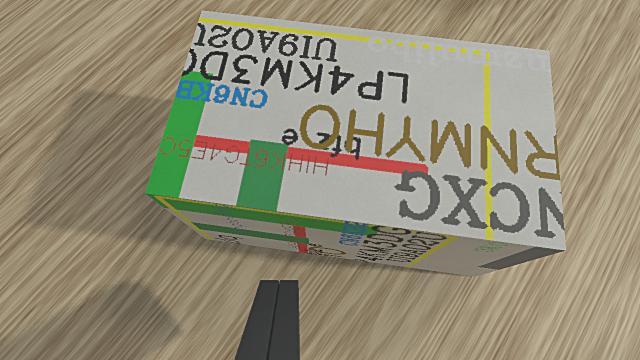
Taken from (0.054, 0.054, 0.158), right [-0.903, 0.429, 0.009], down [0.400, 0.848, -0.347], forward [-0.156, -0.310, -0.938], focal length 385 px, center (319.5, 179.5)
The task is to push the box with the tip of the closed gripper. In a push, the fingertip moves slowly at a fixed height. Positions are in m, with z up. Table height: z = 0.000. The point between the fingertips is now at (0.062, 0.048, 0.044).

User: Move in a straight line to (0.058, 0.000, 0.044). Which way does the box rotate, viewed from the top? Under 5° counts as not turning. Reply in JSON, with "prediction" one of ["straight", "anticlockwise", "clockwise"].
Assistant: {"prediction": "clockwise"}
